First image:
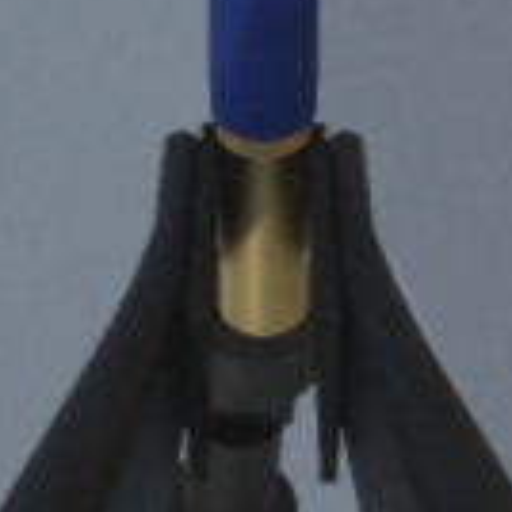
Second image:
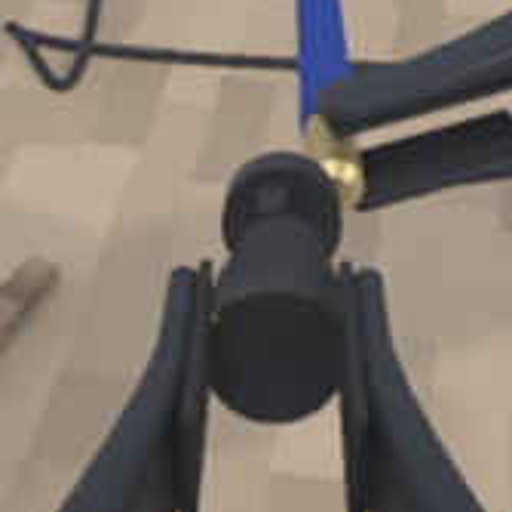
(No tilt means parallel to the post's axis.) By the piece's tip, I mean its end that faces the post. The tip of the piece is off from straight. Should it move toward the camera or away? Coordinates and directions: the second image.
toward
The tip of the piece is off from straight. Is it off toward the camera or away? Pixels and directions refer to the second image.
away
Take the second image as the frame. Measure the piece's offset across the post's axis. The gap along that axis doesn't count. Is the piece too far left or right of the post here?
left
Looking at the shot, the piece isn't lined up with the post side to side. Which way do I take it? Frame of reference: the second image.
Right
